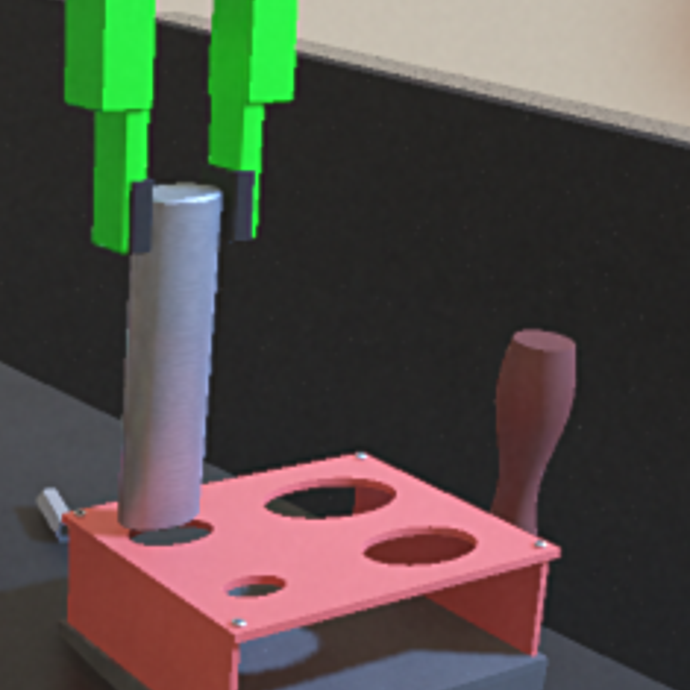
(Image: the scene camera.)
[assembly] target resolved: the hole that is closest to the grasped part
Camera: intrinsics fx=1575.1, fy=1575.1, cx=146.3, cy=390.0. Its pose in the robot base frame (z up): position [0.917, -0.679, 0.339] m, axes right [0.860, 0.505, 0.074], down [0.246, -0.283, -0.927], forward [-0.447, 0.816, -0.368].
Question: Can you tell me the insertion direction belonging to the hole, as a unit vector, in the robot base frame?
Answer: [0.07, -0.04, -1.00]

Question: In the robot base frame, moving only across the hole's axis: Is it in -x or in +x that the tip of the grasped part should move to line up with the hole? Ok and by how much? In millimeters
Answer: +x, 8 mm

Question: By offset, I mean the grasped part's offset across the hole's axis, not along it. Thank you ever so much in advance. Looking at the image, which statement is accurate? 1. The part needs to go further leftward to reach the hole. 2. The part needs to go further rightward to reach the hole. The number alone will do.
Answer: 2

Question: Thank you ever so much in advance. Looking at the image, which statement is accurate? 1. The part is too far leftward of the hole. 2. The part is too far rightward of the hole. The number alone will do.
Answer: 1

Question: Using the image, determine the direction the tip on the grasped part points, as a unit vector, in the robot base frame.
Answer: [0.02, 0.00, -1.00]

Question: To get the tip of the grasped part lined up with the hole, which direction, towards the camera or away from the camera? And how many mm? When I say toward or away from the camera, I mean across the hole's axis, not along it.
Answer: Unclear from this view: probably between 15 mm towards and 3 mm towards. A closer look or another angle would help.

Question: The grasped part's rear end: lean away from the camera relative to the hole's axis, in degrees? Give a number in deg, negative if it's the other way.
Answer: -3
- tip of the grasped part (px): [158, 517]
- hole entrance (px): [171, 532]
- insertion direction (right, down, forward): [-0.03, 0.95, 0.31]
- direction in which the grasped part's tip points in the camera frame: [-0.05, 0.93, 0.36]
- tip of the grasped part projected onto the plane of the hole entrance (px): [158, 524]
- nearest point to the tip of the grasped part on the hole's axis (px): [171, 525]
